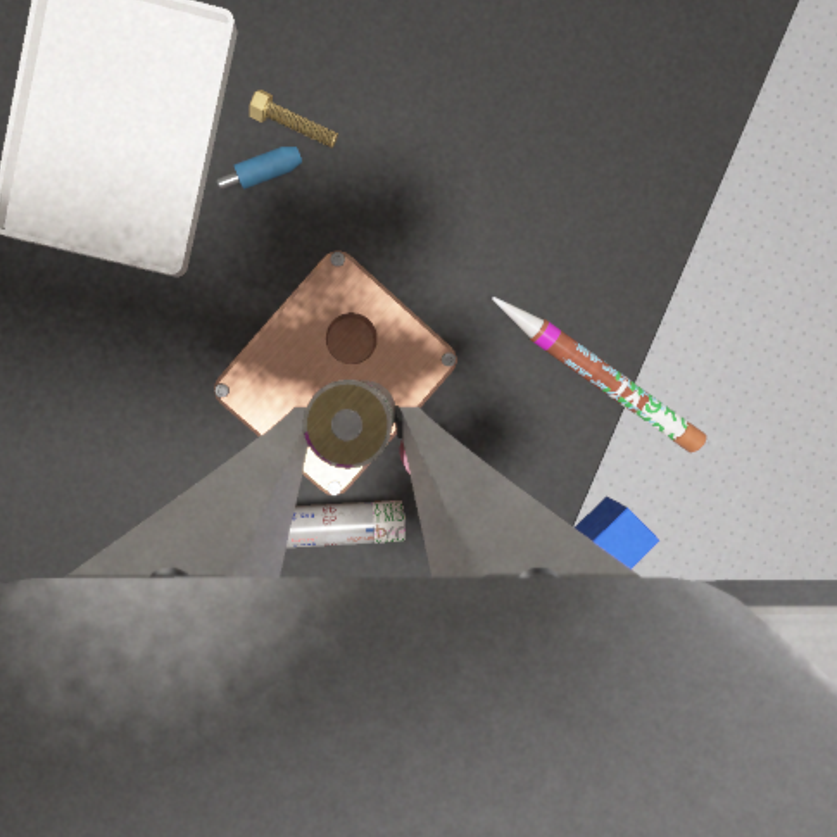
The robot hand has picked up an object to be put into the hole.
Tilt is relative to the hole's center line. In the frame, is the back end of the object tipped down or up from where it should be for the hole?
up

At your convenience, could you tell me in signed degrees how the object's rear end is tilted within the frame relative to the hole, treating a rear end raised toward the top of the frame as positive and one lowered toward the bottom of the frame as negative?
+2.2°

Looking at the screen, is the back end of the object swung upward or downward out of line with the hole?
upward

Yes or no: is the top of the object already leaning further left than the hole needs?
yes

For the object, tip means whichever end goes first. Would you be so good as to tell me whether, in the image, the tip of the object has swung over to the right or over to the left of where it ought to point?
It has swung 5.8° over to the right.

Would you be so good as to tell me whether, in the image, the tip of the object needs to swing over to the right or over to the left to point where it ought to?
It needs to swing 5.8° over to the left.

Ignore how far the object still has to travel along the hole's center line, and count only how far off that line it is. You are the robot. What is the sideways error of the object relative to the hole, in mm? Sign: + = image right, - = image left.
+4 mm

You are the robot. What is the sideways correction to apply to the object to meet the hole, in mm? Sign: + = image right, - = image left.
-4 mm

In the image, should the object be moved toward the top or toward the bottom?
Top

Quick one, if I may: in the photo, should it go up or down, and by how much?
Up, 27 mm

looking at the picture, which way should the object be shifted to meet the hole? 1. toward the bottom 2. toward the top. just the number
2
